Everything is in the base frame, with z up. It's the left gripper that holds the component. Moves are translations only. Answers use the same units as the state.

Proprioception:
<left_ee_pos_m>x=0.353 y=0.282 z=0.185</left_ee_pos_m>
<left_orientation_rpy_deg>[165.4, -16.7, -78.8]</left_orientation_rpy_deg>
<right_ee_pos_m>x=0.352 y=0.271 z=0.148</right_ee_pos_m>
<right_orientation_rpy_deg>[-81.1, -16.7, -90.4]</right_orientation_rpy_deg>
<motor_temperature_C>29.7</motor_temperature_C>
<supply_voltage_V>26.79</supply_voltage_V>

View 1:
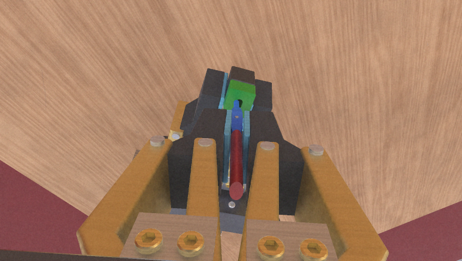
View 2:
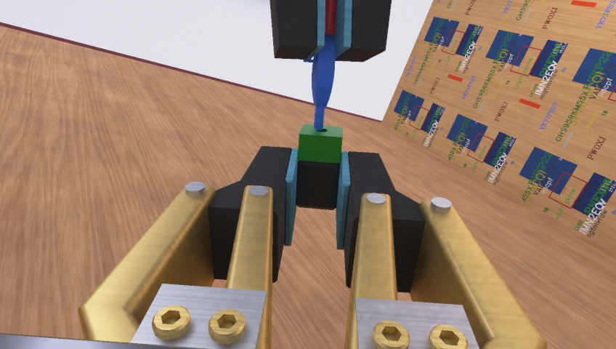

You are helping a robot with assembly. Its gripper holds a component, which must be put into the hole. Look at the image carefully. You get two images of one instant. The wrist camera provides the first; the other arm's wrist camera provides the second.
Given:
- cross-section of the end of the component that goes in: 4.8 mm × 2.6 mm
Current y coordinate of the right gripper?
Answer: 0.271 m
